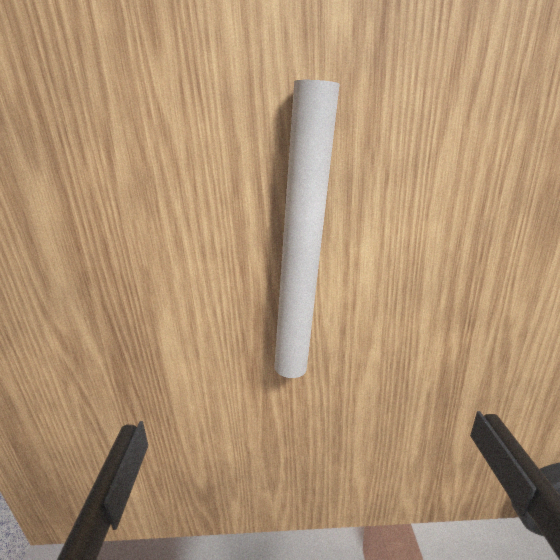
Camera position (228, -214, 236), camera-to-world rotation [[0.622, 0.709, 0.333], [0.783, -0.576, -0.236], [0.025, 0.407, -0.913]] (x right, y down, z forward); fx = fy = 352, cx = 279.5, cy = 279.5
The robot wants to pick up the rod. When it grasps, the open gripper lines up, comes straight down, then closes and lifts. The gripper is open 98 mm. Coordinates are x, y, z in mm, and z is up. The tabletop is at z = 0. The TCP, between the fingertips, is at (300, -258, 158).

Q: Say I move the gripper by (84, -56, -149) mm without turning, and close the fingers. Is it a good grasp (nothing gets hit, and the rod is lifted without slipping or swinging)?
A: No.

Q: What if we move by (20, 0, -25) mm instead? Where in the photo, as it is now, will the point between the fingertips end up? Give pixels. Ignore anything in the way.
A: (335, 405)

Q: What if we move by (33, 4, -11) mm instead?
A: (371, 451)

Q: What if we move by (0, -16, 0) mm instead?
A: (268, 453)

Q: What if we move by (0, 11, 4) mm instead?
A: (343, 422)

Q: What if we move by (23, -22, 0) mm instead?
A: (299, 497)

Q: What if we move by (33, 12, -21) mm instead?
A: (382, 419)

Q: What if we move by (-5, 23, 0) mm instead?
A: (365, 379)

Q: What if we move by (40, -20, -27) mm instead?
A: (321, 455)
